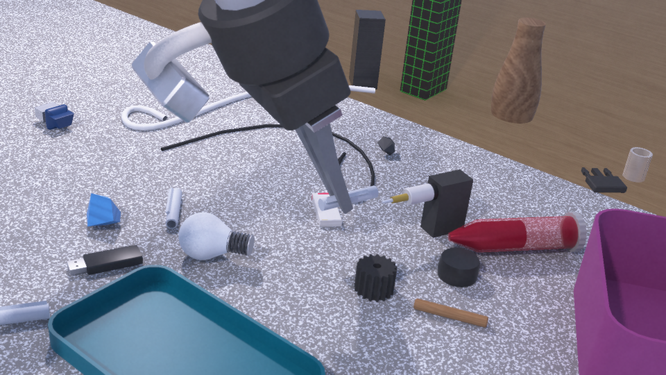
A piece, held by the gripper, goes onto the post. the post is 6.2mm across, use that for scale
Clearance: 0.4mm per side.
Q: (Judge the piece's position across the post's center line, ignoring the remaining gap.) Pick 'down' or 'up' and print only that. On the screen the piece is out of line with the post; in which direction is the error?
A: up

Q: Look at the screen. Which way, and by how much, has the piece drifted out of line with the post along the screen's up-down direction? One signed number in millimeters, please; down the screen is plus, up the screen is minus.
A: -9.4 mm

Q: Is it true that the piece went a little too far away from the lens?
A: Yes

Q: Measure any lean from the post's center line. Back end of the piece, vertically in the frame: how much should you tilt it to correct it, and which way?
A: 2°, up

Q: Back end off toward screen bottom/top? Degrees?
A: Toward screen bottom, 2°
